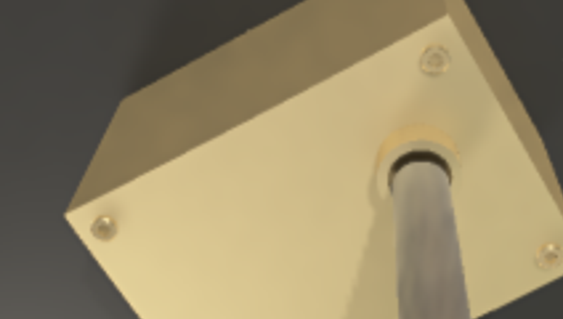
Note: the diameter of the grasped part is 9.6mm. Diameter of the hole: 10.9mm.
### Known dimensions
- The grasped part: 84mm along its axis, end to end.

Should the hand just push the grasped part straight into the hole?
Yes. It's lined up and straight, so guide it straight in.
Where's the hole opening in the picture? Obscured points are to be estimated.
(419, 178)
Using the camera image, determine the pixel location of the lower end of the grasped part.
(420, 187)
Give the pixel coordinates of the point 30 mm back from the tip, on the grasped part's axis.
(431, 284)
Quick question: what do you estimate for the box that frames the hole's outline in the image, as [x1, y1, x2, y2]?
[387, 149, 452, 207]
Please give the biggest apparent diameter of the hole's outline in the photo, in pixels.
65 px
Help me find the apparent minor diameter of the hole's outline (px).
57 px
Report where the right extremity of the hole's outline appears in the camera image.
(452, 174)
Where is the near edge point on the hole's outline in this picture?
(416, 150)
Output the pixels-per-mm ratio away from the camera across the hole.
5.3
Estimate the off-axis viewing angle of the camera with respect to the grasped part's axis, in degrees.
27°
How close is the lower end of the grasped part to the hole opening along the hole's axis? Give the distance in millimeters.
3.2 mm
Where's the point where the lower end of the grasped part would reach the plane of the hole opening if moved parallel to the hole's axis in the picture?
(419, 178)
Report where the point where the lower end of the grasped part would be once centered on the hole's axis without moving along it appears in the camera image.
(420, 187)
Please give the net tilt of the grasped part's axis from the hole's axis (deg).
1°
